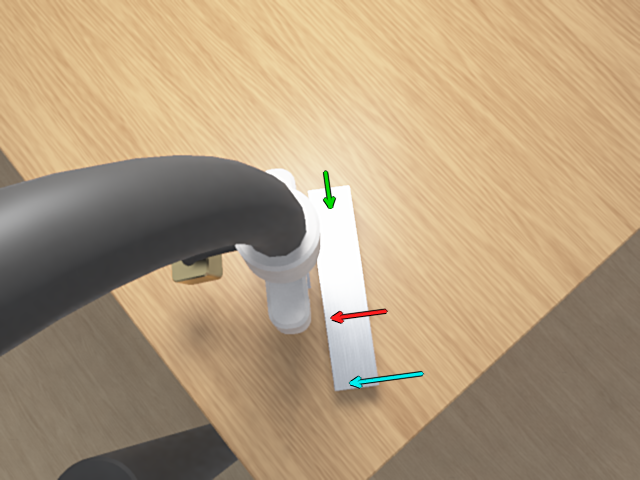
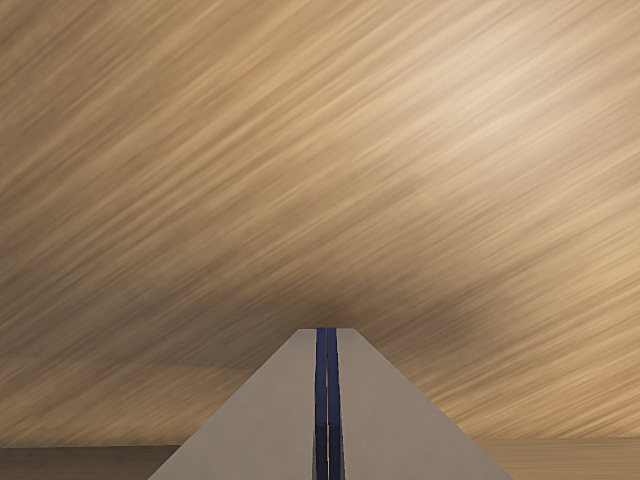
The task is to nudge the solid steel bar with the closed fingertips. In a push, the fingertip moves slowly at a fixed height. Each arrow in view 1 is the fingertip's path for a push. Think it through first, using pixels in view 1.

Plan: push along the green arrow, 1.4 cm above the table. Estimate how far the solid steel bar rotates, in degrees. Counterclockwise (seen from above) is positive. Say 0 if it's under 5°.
Center of mass: (341, 286)
Path: (325, 172) to (330, 206)
The line of the push goes through the center of mass.
That leaves almost no lever to turn it.
Answer: 0
